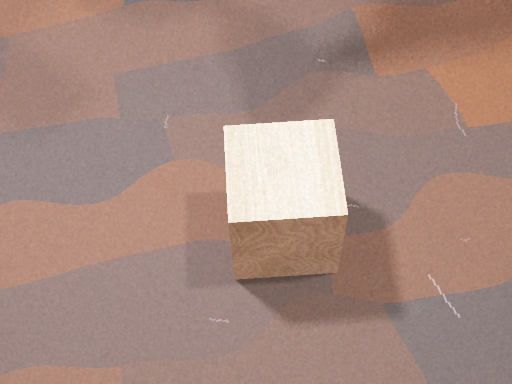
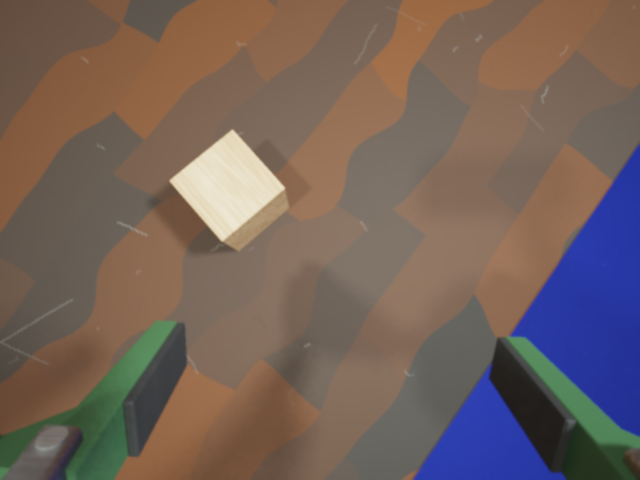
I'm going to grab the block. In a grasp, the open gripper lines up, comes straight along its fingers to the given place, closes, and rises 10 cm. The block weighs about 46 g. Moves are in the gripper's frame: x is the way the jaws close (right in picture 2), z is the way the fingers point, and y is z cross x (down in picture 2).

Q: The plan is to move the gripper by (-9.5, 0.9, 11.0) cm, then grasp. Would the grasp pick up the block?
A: No.

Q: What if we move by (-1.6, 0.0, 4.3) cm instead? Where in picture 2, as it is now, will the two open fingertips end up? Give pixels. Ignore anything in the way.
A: (181, 280) and (405, 291)

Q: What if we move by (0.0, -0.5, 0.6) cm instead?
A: (192, 318) and (485, 331)
